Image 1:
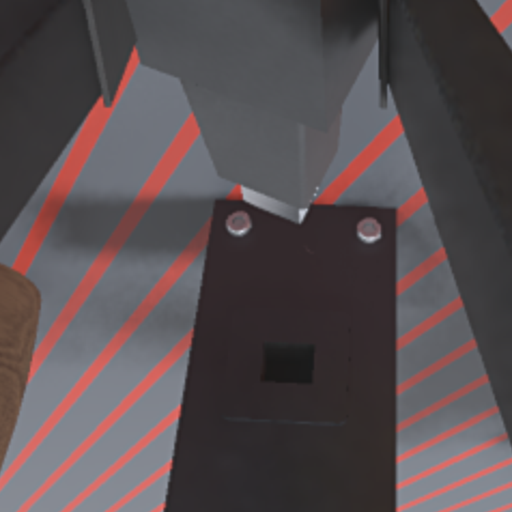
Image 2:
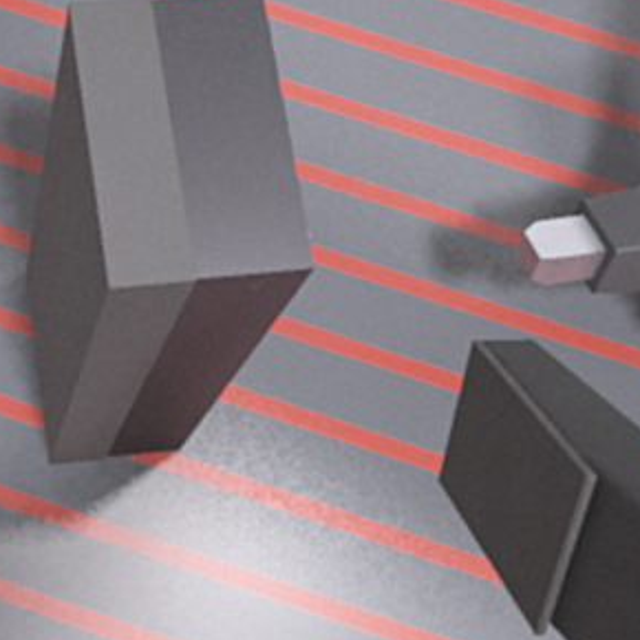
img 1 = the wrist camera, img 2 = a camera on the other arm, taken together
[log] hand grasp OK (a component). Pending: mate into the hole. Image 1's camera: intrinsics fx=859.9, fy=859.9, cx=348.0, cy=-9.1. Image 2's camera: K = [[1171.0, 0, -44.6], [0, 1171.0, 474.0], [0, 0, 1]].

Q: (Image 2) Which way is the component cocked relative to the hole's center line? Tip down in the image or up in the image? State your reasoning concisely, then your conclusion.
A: Tip at [527, 255]
10 mm back along its center line: [589, 246]
If it were straight, that would be at [589, 249]
The difference has a component of 3.2 px up in the image
At about 6.38 px/mm, that's 3.2 / 6.38 = 0.5 mm
Its back end leans asin(0.5 / 10) = 3° that way, so its tip points down in the image
Answer: Down
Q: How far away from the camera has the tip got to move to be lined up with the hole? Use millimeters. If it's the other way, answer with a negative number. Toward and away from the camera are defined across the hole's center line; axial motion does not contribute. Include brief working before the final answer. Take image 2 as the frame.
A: Image 2: tip at [527, 255], hole at [208, 279]
Image 1: tip at [283, 199], hole at [288, 362]
Let g be the gap along the axis, d the offset away from image 2's camera, and s the offset downward in image 2
s ≈ 0.7 mm
In image 2 it looks 49.6 mm out along the axis: 0.97 g - 0.25 d = 49.6
In image 1 it looks 19.6 mm out along the axis: 0.35 g + 0.91 d + 0.23 s = 19.6
Solving: g = 51.5 mm, d = 1.5 mm
Answer: -1.5
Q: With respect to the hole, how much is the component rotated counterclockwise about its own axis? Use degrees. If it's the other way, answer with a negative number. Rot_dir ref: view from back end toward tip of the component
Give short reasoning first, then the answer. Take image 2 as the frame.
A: Across its tip, its midline runs from [520, 242] to [535, 268]
Matched to the hole, that would run from [523, 237] to [533, 272]
So it's rolled about 22° clockwise
Answer: -22
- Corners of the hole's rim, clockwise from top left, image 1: [264, 341], [315, 344], [312, 384], [260, 381]
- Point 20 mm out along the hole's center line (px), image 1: [285, 313]
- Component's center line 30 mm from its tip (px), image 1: [264, 57]
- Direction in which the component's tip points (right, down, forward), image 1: [0.01, 0.68, 0.73]
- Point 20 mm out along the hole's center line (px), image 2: [334, 268]
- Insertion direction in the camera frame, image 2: [-0.99, 0.10, -0.03]
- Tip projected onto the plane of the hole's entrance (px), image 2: [206, 284]
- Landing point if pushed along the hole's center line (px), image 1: [289, 353]
